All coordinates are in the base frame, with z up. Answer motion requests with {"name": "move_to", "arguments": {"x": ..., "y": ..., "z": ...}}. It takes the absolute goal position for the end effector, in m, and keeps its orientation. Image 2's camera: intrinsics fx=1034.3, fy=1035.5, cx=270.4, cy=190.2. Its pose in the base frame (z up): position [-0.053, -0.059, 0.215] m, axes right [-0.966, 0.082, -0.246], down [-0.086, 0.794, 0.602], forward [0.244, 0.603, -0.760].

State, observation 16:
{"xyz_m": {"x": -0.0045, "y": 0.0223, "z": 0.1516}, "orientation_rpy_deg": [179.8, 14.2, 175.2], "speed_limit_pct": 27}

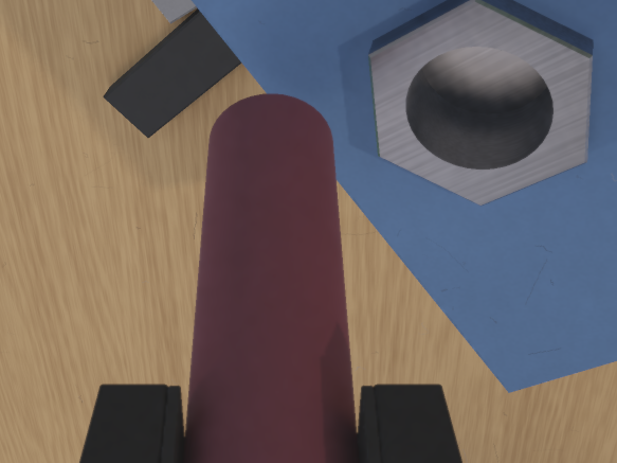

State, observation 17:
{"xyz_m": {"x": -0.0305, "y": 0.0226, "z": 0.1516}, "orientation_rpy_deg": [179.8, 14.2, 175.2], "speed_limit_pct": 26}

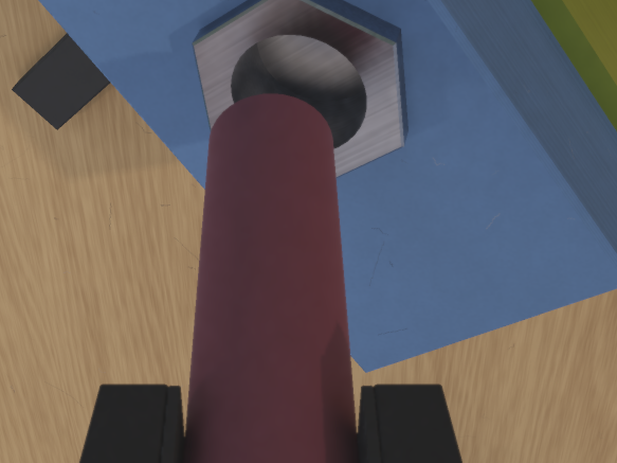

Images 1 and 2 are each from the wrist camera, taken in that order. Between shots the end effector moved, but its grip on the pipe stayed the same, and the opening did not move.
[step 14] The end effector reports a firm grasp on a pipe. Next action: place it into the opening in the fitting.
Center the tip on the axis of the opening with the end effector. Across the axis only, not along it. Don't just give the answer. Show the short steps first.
Now at {"x": -0.0305, "y": 0.0226, "z": 0.1516}
Move by {"x": -0.0009, "y": -0.0002, "z": 0.0000}
x: -0.0305 - 0.0009 = -0.0314
y: 0.0226 - 0.0002 = 0.0224
z: 0.1516 + 0.0000 = 0.1516
Answer: {"name": "move_to", "arguments": {"x": -0.0314, "y": 0.0224, "z": 0.1516}}
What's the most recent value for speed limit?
26%
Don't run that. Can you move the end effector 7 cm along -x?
{"name": "move_to", "arguments": {"x": -0.1005, "y": 0.0226, "z": 0.1516}}
